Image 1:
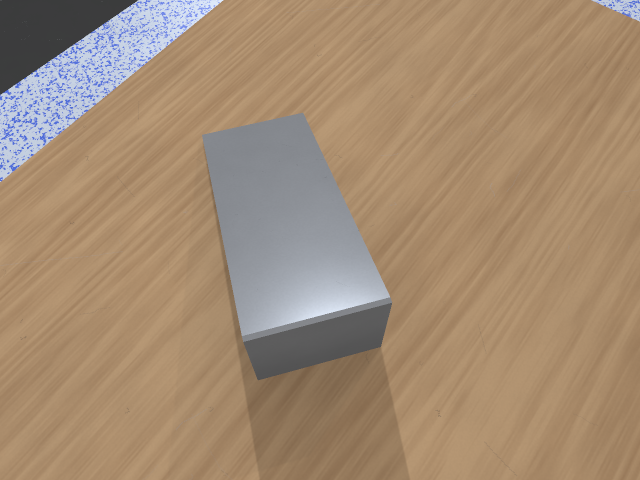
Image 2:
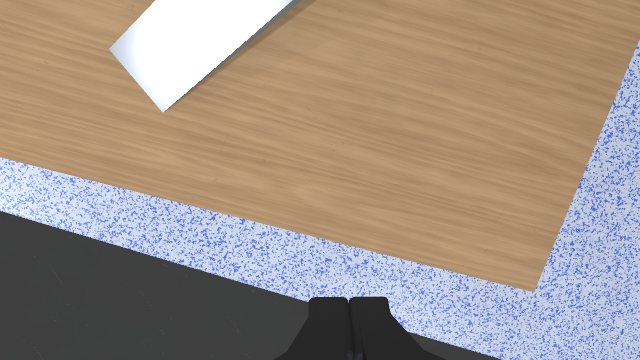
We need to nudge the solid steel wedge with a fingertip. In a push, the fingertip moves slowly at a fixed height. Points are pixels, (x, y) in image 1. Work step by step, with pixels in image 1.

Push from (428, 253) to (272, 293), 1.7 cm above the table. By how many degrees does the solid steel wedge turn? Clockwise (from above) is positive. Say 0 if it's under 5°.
Center of mass: (291, 251)
Looking along the push, its line passes 1.7 cm left of the center of mass.
Pushing on the left turns it clockwise.
Answer: 42
